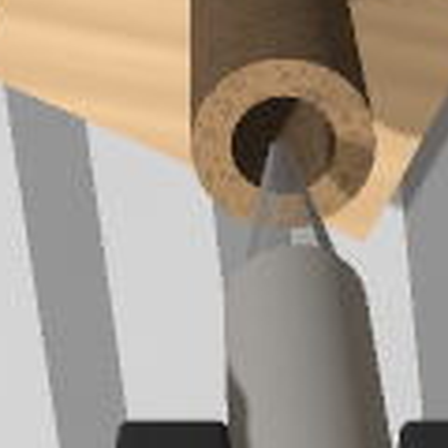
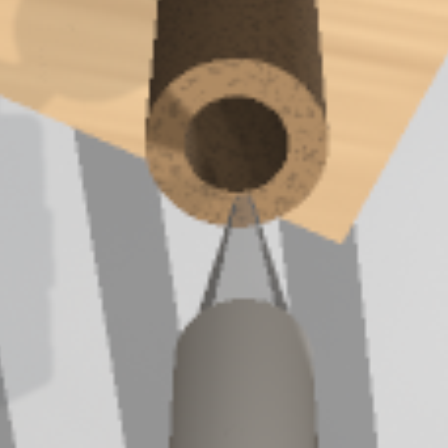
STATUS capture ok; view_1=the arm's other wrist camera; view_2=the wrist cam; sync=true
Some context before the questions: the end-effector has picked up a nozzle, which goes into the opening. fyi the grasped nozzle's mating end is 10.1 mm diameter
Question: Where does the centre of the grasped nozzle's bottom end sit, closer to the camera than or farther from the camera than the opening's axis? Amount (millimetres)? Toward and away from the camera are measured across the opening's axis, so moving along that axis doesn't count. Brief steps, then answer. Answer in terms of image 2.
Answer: Image 2: tip at x=243, y=202, opening at x=236, y=144
Image 1: tip at x=279, y=149, opening at x=283, y=145
Let g be the gap along the axis, d the offset away from image 2's camera, and s the offset to the right in image 2
s ≈ 0.8 mm
In image 2 it looks 6.0 mm out along the axis: 0.4 g + 0.91 d = 6.0
In image 1 it looks 0.4 mm out along the axis: 0.41 g - 0.91 d - 0.1 s = 0.4
Solving: g = 8.0 mm, d = 3.1 mm
Final answer: farther, 3.1 mm
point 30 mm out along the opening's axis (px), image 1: x=297, y=281
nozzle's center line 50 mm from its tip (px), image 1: x=306, y=416
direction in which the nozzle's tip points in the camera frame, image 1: [0.00, -0.30, 0.95]
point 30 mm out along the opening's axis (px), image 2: x=235, y=274
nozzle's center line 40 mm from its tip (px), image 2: x=243, y=400
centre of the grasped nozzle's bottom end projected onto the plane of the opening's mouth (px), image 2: x=243, y=170
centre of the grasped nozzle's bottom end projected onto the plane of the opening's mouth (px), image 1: x=276, y=118
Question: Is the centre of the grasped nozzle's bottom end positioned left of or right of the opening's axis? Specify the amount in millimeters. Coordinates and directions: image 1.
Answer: left, 0.4 mm
